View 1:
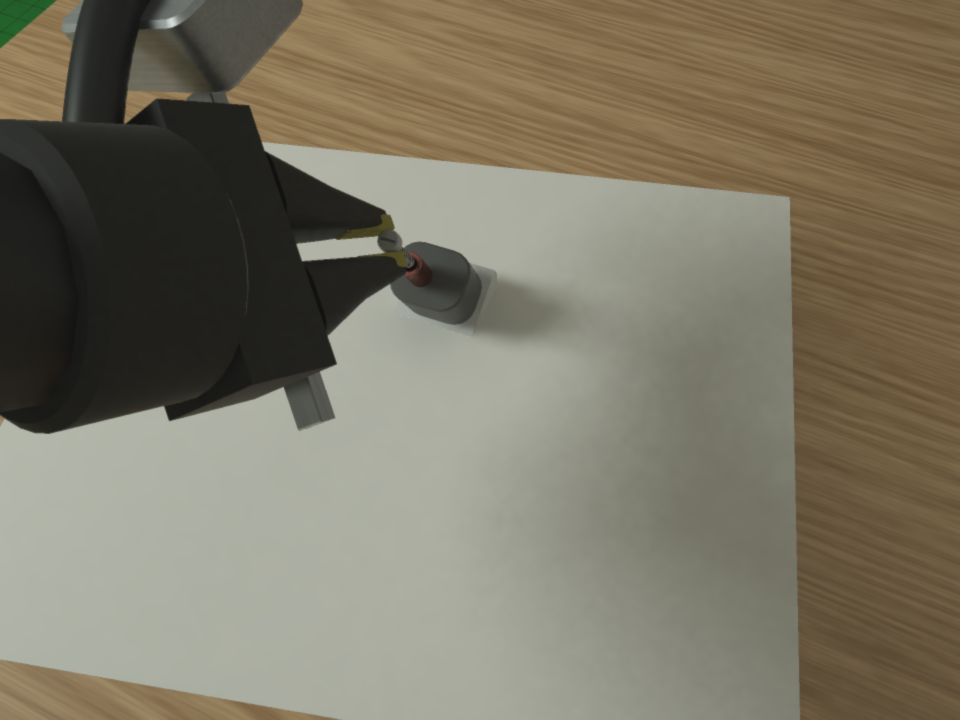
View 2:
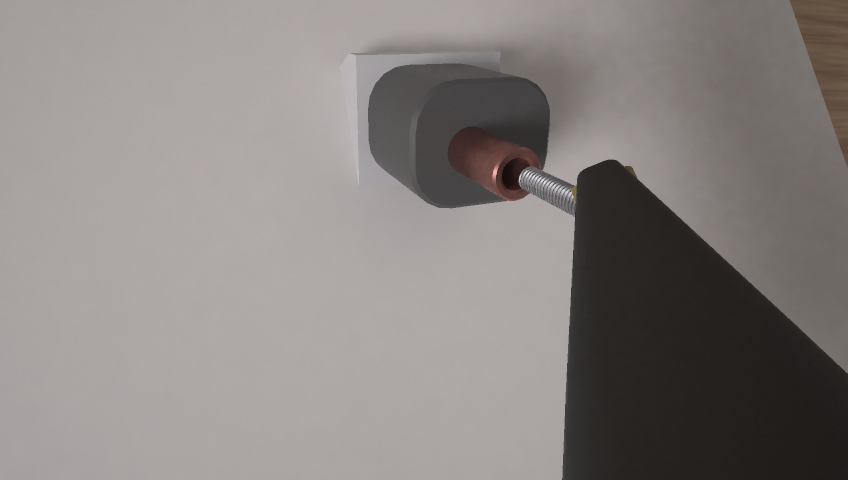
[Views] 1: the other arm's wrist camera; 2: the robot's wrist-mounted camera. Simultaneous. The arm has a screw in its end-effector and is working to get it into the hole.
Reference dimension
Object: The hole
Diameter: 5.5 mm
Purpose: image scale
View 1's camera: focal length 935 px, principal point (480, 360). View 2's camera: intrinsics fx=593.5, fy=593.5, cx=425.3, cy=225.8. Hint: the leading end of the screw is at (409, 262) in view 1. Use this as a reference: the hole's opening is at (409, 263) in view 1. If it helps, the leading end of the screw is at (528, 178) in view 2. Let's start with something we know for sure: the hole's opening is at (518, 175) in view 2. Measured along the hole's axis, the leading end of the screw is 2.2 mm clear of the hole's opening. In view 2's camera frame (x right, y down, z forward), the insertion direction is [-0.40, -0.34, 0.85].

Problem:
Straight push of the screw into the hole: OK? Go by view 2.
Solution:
Yes. It's lined up and straight, so guide it straight in.
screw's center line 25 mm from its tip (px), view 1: (389, 241)
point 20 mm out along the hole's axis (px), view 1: (393, 247)
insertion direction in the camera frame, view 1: [0.18, 0.17, 0.97]
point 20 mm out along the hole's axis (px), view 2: (598, 215)
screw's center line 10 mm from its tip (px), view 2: (566, 197)
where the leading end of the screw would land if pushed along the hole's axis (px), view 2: (521, 174)
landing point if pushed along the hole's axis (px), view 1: (410, 263)
